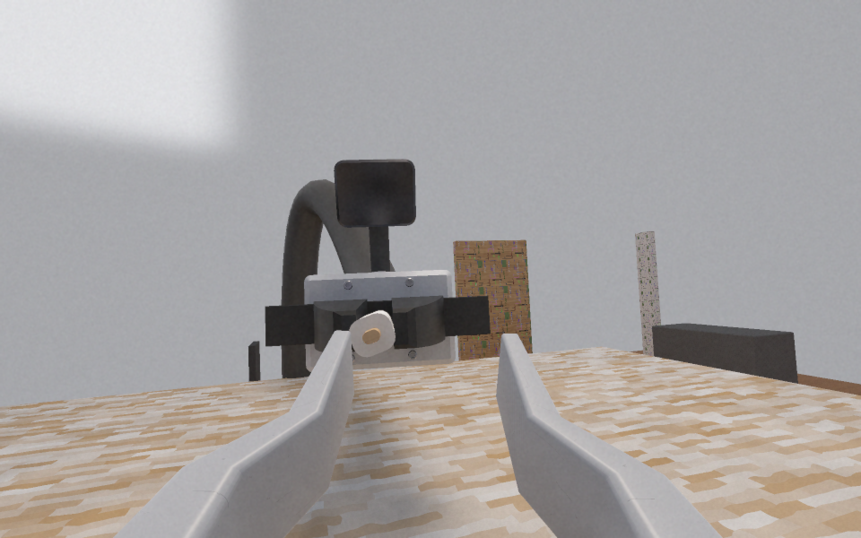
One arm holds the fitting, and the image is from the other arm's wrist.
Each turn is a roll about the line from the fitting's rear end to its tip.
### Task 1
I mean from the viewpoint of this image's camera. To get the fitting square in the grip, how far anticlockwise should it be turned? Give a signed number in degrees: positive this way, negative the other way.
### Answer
-19
